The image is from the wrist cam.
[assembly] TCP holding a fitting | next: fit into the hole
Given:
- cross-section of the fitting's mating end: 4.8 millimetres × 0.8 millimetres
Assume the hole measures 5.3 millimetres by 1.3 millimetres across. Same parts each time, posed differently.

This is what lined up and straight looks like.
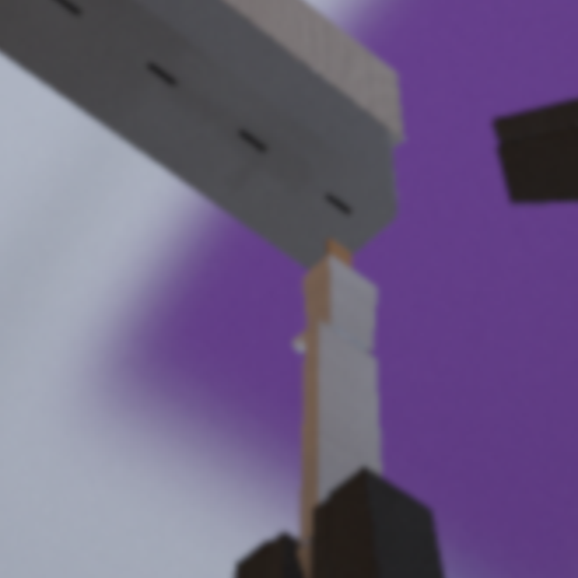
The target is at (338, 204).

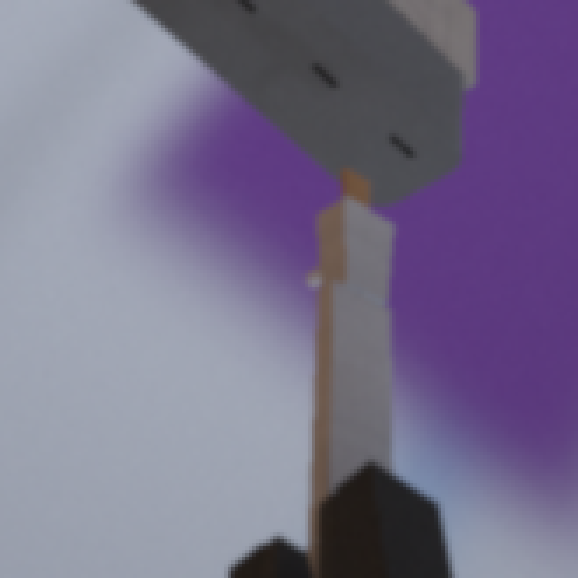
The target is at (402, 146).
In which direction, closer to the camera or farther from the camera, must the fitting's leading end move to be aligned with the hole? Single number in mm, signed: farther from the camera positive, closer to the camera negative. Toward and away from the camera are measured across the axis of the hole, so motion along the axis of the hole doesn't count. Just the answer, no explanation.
5.6
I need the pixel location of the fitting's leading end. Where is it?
(355, 175)

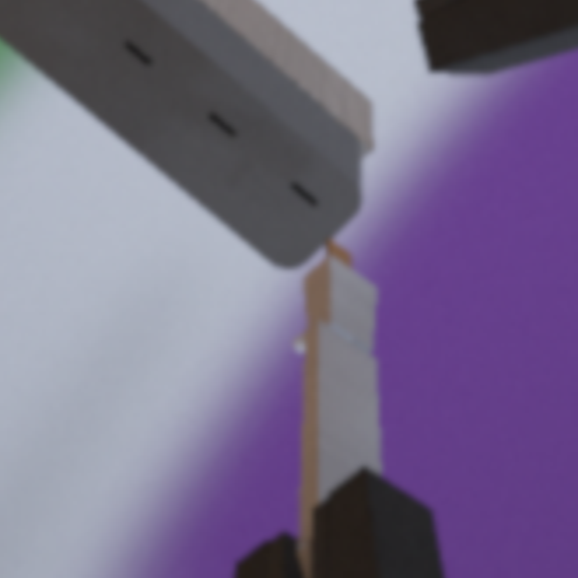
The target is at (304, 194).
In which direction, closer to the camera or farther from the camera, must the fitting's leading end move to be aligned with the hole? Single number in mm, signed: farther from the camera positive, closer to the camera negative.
-0.4
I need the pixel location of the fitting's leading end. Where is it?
(339, 247)

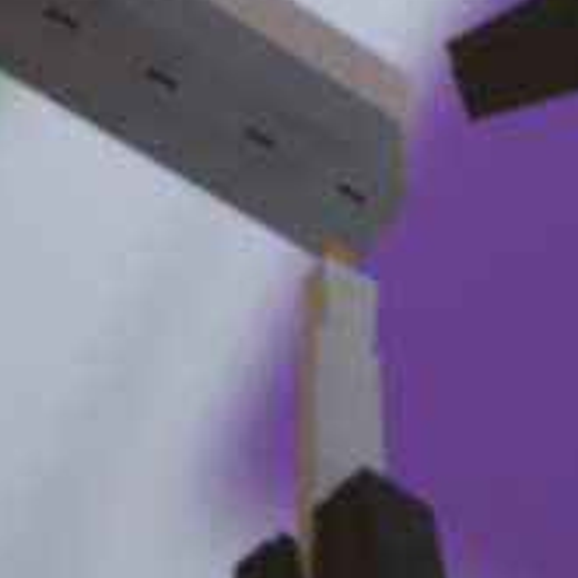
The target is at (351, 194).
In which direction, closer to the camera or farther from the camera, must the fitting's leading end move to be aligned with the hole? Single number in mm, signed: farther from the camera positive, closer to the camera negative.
-1.1
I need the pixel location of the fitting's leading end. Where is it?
(339, 247)

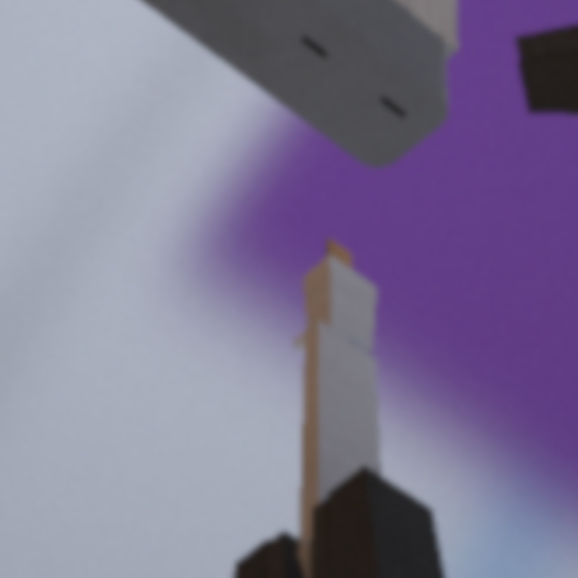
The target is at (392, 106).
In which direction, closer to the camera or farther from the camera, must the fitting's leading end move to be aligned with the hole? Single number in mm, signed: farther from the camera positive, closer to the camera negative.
-3.7
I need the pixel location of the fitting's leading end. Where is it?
(339, 247)

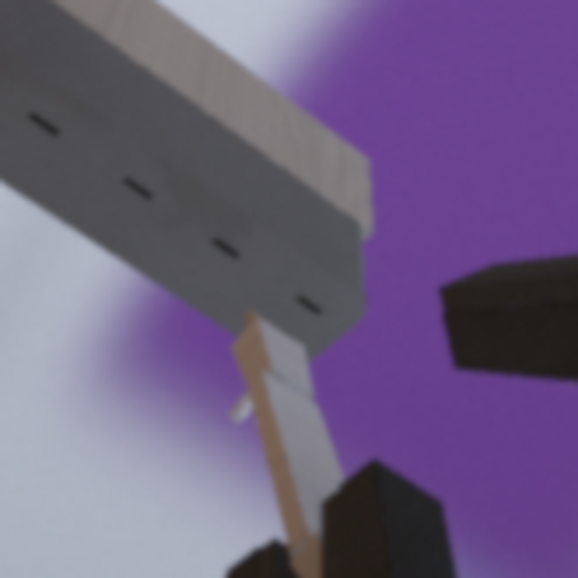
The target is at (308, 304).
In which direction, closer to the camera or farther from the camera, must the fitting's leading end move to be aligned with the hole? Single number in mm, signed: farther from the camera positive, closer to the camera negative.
7.1
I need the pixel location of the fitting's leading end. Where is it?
(259, 319)

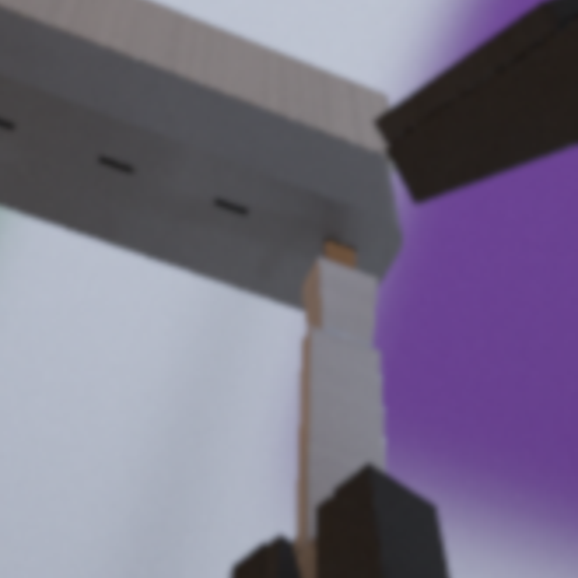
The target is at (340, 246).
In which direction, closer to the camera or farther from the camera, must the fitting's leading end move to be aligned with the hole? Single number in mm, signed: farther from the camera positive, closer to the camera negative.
0.0
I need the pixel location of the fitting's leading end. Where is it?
(339, 247)

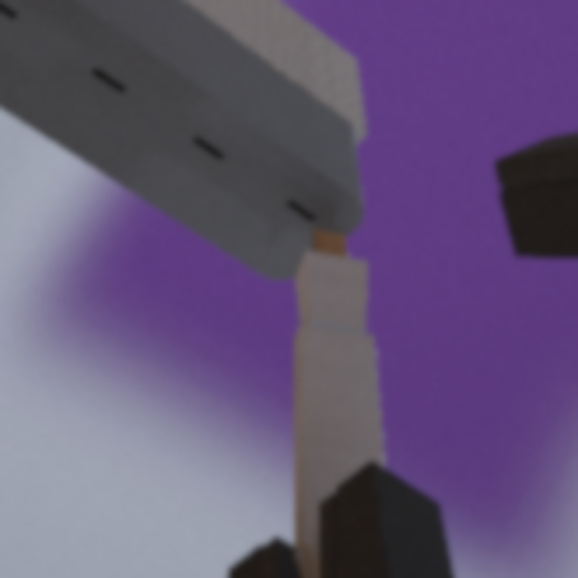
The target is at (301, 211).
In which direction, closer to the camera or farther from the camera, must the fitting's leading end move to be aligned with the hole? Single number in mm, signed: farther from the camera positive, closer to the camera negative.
-4.1
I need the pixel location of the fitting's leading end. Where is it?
(330, 234)
